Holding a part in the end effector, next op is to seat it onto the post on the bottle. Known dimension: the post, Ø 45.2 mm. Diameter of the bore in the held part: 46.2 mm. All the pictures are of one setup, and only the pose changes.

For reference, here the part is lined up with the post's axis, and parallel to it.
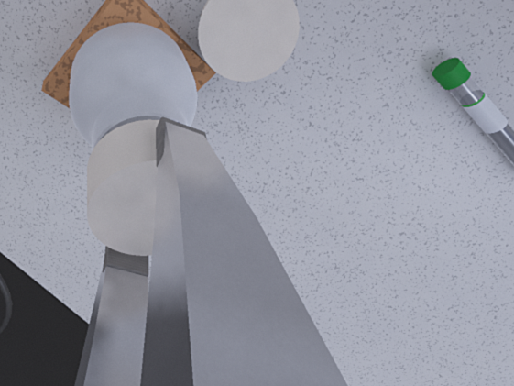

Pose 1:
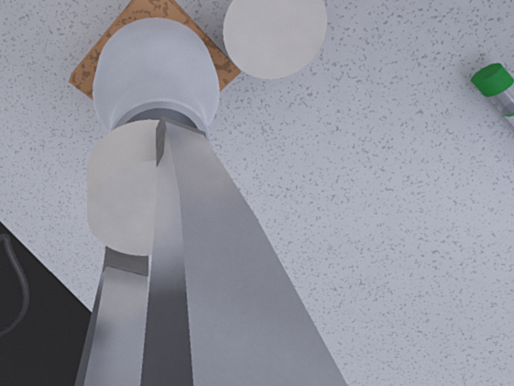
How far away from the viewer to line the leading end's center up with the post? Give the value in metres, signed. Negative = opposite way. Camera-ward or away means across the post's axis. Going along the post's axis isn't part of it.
-0.004

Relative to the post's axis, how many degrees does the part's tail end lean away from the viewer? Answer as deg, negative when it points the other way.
3
